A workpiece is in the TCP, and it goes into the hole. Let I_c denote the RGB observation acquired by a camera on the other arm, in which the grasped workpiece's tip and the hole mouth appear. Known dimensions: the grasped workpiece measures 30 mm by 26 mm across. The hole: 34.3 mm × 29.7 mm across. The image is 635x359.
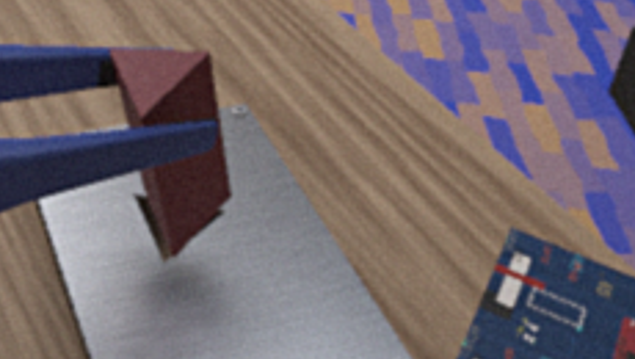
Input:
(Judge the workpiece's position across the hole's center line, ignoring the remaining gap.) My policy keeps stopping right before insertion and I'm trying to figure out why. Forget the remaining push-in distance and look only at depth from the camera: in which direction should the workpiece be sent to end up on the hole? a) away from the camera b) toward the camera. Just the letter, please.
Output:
a
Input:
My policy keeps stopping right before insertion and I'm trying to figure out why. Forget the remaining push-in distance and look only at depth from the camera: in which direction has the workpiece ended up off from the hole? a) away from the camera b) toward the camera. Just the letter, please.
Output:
b
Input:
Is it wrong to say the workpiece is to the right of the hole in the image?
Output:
No
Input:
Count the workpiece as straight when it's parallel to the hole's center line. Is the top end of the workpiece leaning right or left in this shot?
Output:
Left.
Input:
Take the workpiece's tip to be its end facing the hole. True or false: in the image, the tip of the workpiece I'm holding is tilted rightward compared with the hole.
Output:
True
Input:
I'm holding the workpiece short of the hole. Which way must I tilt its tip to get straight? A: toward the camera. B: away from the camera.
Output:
A
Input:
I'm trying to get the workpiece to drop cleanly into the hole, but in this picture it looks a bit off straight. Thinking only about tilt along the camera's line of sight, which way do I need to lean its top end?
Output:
Away from the camera
